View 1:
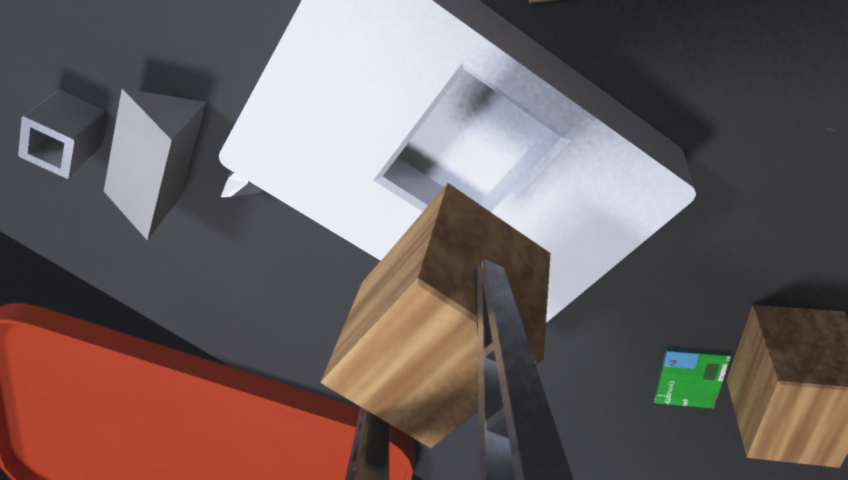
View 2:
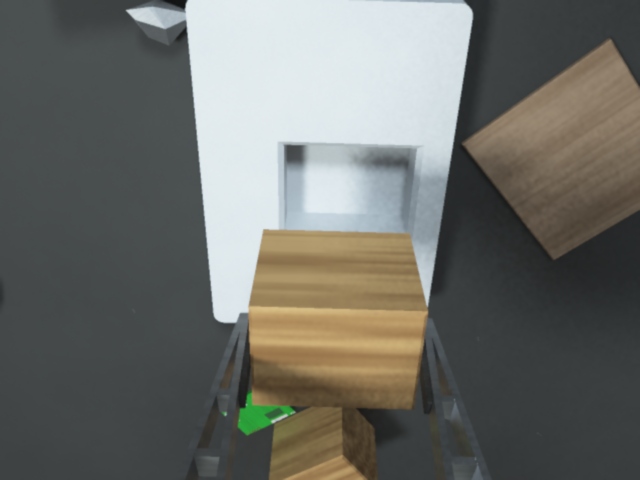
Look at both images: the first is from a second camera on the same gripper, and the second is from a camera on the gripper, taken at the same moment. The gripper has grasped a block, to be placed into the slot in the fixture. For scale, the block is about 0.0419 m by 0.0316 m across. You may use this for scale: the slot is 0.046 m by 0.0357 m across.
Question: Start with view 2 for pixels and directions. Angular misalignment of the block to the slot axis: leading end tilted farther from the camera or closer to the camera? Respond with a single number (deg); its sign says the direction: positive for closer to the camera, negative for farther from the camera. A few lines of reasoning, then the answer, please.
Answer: Leading end at [334, 275]
30 mm back along its center line: [335, 340]
If it were straight, that would be at [334, 344]
The difference has a component of 4.0 px closer to the camera
At about 2.9 px/mm, that's 4.0 / 2.9 = 1.4 mm
Its tail end leans asin(1.4 / 30) = 3° that way, so its leading end points farther from the camera
=> -3

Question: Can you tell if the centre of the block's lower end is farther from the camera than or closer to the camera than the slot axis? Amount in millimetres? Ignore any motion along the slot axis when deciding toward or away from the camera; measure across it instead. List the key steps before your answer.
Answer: View 2: leading end at [334, 275], slot at [348, 194]
View 1: leading end at [451, 266], slot at [467, 161]
Let g be the gap along the axis, d the offset away from view 2's camera, and s the offset to the right in view 2
s ≈ -5.1 mm
In view 2 it looks 24.0 mm out along the axis: 0.48 g + 0.88 d + 0.02 s = 24.0
In view 1 it looks 1.4 mm across the axis (right is positive): 0.93 d + 0.38 s = 1.4
Solving: g = 43.6 mm, d = 3.6 mm
=> 3.6 mm farther

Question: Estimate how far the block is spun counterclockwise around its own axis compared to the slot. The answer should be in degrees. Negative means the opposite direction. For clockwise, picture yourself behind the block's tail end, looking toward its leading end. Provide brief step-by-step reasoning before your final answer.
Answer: Across its leading end, its midline runs from [267, 273] to [401, 277]
Matched to the slot, that would run from [267, 273] to [401, 277]
So it's rolled about 0°
=> 0
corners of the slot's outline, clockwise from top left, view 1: [463, 72], [561, 140], [470, 236], [381, 179]
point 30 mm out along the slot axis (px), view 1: [456, 217]
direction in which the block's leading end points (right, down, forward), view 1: [0.20, -0.57, 0.80]
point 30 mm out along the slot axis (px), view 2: [350, 240]
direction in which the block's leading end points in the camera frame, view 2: [0.01, -0.50, 0.86]
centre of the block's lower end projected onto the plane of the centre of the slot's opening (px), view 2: [334, 203]
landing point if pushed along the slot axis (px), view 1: [468, 178]
